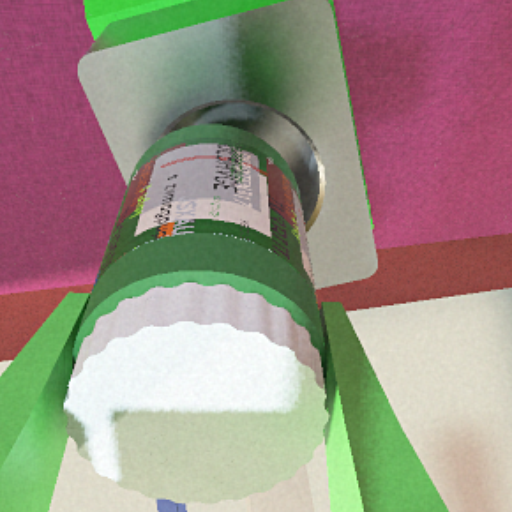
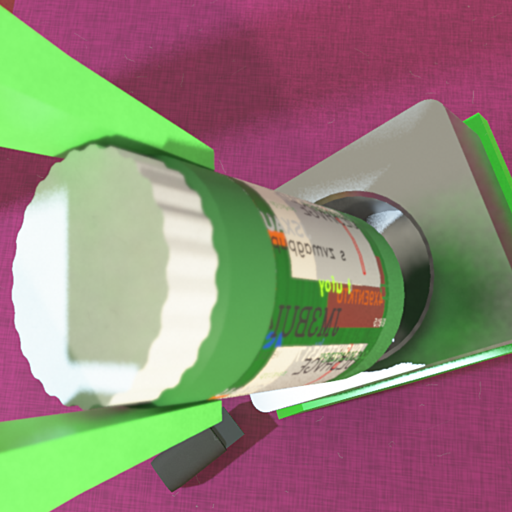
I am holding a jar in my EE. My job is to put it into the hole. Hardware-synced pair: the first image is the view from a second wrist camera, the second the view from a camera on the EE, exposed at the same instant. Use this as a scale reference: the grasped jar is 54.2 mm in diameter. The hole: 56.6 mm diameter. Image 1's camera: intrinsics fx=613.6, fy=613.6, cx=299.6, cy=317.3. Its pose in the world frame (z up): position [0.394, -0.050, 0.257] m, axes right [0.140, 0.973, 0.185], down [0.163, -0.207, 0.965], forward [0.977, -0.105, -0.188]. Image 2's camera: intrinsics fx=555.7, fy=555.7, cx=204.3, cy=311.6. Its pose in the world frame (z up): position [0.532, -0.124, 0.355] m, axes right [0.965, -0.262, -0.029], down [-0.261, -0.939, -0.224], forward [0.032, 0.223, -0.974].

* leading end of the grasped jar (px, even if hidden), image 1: (215, 205)
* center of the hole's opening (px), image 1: (237, 188)
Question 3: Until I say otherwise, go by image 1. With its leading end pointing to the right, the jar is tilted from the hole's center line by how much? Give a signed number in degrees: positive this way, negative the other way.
-1.2
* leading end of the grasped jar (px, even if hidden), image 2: (324, 297)
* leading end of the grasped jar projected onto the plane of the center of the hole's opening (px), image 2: (343, 298)
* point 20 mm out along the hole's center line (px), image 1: (235, 217)
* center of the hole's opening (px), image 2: (344, 279)
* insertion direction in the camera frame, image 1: [-0.05, -0.62, 0.78]
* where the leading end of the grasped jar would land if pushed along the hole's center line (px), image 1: (217, 186)
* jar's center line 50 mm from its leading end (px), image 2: (223, 289)
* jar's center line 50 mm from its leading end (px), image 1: (208, 295)
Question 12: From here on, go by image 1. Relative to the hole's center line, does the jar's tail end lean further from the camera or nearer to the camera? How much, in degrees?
nearer, 1.4°
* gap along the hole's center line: 13.6 mm
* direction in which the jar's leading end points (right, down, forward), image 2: [0.67, 0.02, 0.74]
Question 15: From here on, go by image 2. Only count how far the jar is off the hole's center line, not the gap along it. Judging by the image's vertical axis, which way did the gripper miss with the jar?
Down
